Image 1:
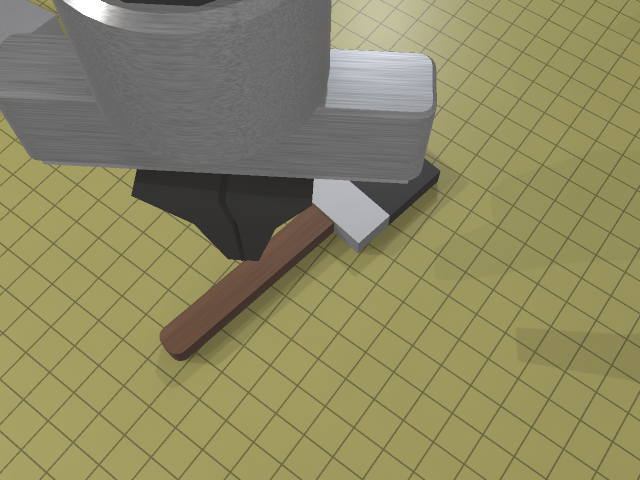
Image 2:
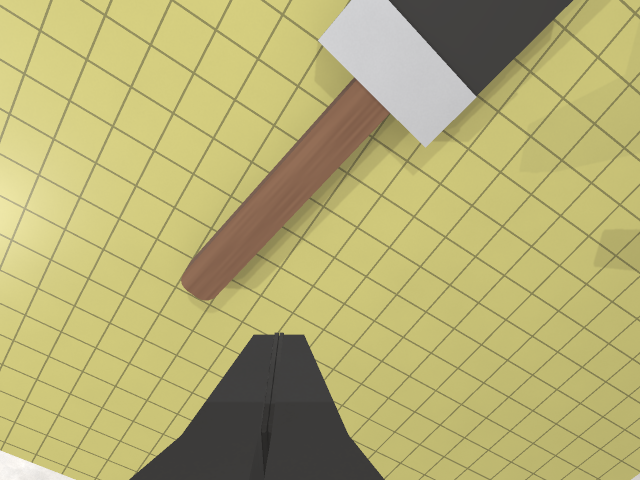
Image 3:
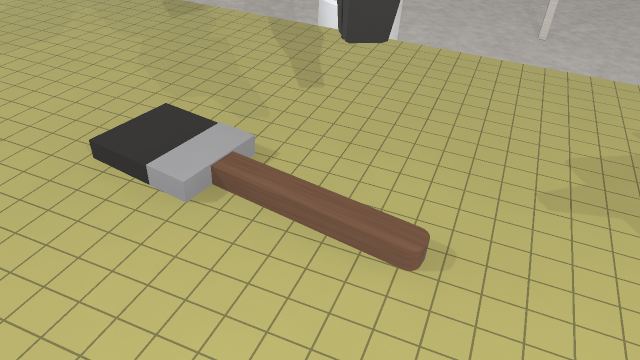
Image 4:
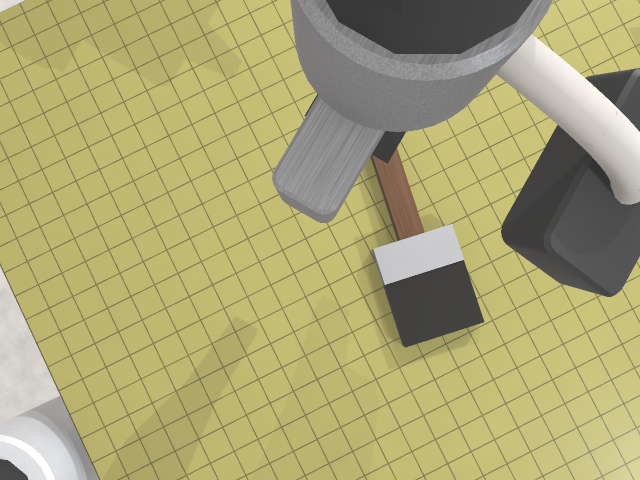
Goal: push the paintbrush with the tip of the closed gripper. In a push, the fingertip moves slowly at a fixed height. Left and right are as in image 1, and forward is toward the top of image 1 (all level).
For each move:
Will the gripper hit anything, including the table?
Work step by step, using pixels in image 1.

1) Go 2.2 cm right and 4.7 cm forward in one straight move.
Path of the gripper's tip: (245, 243) to (296, 157)
Height above the table: 8.8 cm to 8.8 cm
Nothing is in the way.
Answer: No
